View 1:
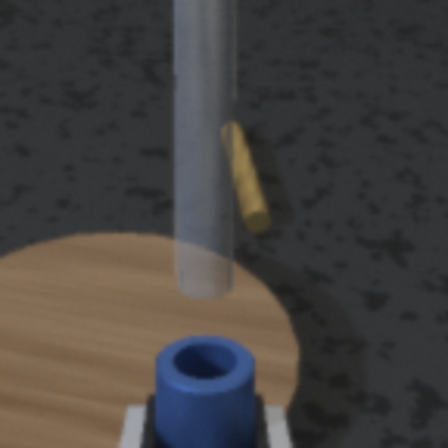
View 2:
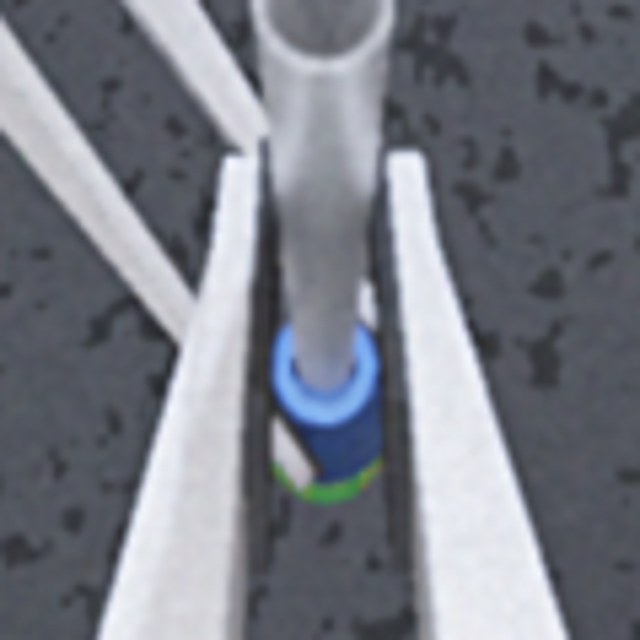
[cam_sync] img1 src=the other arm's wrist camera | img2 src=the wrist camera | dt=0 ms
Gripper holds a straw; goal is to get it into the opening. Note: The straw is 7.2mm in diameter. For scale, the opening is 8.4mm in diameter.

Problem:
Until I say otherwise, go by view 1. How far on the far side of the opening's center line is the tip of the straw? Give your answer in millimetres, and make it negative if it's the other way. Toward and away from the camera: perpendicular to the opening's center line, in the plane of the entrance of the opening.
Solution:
0.0

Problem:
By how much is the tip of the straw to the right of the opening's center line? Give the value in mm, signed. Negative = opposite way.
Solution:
0.0

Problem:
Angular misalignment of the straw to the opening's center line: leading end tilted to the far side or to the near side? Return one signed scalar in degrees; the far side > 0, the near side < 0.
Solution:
0
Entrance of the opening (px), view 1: [205, 360]
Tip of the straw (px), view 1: [205, 284]
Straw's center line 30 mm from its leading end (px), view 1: [204, 55]
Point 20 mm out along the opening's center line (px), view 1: [205, 213]
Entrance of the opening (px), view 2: [324, 365]
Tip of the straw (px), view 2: [324, 355]
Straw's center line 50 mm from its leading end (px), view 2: [324, 290]
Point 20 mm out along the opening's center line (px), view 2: [323, 344]
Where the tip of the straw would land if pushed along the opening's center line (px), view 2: [324, 365]
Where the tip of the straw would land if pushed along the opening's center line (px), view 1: [205, 360]

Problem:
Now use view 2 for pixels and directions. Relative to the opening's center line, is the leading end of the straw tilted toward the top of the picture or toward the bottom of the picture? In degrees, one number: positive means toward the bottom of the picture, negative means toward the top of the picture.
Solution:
0
